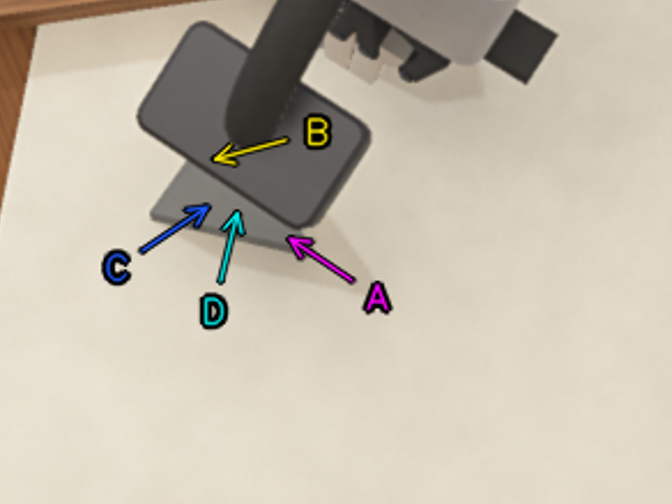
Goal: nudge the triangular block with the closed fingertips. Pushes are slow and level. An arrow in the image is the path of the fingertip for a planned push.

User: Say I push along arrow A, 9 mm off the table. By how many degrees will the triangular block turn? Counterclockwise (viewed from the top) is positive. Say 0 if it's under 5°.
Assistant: 0
